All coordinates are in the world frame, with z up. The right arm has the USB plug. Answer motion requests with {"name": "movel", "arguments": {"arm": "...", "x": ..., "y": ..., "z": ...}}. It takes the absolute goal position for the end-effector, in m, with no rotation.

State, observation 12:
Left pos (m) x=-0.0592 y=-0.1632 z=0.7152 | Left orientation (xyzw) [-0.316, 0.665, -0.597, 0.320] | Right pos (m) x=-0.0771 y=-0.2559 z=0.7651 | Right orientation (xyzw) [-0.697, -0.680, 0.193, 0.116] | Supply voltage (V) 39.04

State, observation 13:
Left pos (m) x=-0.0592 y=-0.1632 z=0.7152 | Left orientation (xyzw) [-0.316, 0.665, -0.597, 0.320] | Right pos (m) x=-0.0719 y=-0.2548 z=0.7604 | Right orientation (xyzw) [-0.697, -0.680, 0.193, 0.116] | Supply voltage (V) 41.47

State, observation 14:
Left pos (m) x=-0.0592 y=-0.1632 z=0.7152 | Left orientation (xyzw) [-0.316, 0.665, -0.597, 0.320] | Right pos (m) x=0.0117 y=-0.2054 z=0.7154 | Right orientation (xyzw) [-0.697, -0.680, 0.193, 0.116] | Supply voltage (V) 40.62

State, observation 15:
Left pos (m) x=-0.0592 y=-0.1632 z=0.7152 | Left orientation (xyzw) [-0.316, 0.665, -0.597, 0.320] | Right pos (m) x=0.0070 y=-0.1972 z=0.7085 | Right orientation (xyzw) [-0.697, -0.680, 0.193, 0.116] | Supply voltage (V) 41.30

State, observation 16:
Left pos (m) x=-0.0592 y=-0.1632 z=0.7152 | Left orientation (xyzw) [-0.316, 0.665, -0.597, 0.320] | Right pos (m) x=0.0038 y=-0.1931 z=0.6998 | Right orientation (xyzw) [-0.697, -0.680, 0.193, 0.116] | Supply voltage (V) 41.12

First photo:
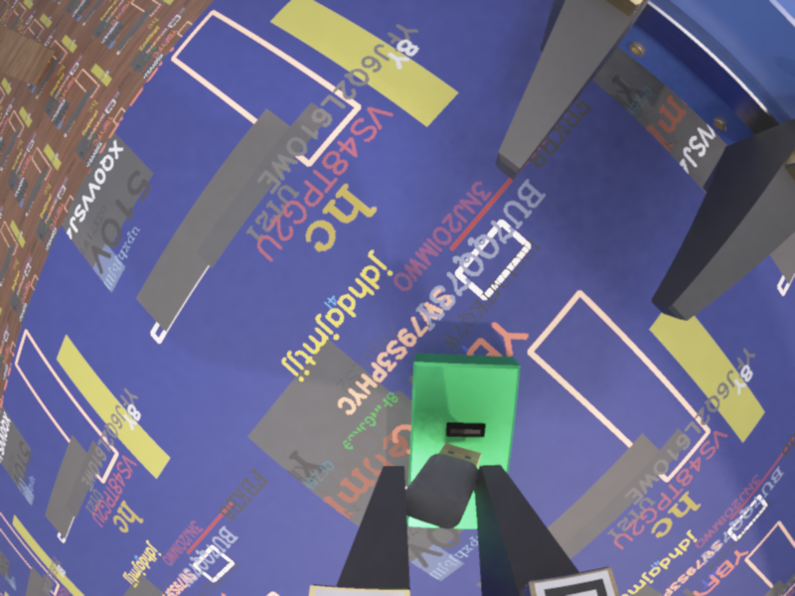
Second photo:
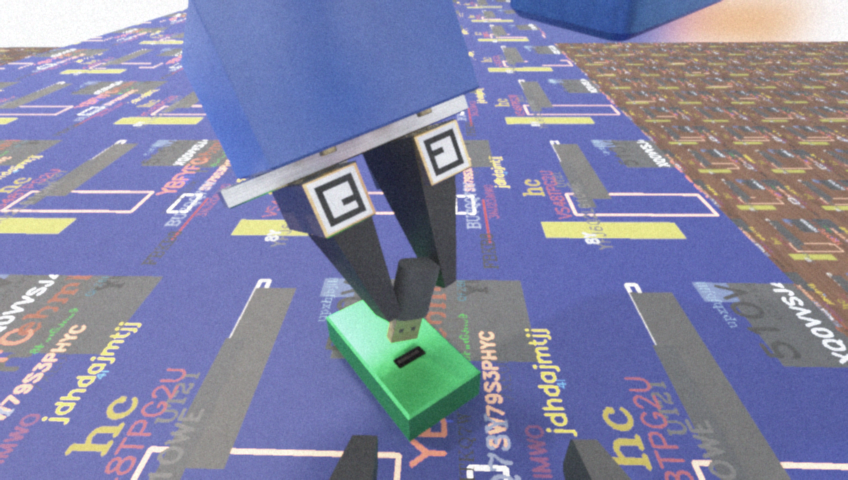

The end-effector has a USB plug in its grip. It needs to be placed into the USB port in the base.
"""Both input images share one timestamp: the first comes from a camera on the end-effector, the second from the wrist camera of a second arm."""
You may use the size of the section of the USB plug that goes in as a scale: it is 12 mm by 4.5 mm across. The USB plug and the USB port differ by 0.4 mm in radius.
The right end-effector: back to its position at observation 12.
{"name": "movel", "arguments": {"arm": "right", "x": -0.0771, "y": -0.2559, "z": 0.7651}}
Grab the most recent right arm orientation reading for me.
[-0.697, -0.680, 0.193, 0.116]
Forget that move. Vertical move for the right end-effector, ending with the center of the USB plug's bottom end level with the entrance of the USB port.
{"name": "movel", "arguments": {"arm": "right", "x": 0.0038, "y": -0.1931, "z": 0.6953}}
